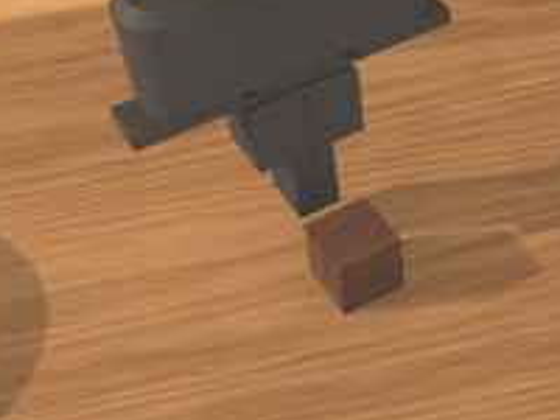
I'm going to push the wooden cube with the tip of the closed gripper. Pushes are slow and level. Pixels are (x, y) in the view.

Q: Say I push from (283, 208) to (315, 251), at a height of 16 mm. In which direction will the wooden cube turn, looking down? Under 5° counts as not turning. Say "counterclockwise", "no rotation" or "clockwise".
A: counterclockwise
